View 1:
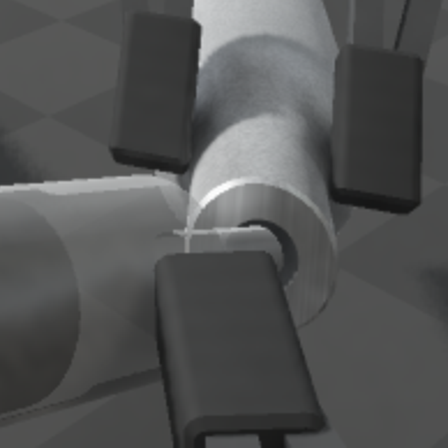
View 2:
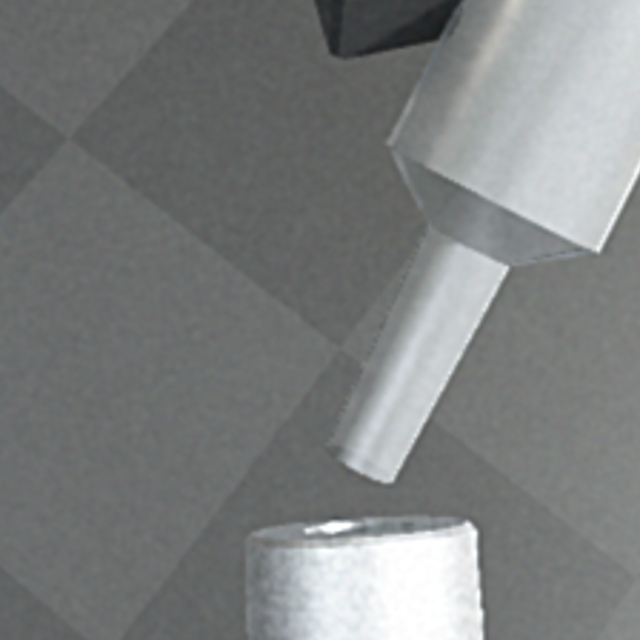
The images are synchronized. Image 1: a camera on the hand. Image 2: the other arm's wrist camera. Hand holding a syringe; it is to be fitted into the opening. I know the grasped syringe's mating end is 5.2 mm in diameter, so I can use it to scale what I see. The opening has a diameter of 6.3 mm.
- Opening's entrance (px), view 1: (261, 257)
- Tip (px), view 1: (260, 254)
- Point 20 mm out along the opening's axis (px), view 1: (265, 368)
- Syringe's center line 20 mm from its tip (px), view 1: (125, 278)
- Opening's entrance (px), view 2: (359, 527)
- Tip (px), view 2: (359, 463)
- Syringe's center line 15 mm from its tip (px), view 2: (478, 224)
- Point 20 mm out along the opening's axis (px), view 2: (340, 176)
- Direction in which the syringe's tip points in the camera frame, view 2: [-0.45, 0.89, -0.06]
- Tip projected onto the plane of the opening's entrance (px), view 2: (362, 529)
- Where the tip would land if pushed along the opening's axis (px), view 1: (259, 237)
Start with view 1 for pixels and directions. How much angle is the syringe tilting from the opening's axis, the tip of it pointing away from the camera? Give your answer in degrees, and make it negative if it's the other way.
13.7
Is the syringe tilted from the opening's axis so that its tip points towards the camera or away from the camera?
Away
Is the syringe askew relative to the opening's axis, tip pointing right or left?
Right
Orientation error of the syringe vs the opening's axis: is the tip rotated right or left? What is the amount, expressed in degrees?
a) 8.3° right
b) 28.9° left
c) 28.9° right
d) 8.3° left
c
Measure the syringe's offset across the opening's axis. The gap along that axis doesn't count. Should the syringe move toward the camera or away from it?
away
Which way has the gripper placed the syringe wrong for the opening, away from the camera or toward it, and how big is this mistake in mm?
Toward the camera, 1.6 mm.
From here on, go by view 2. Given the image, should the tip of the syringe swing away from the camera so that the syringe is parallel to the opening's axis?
No
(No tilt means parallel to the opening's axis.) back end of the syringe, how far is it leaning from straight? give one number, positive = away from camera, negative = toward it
-10.6°
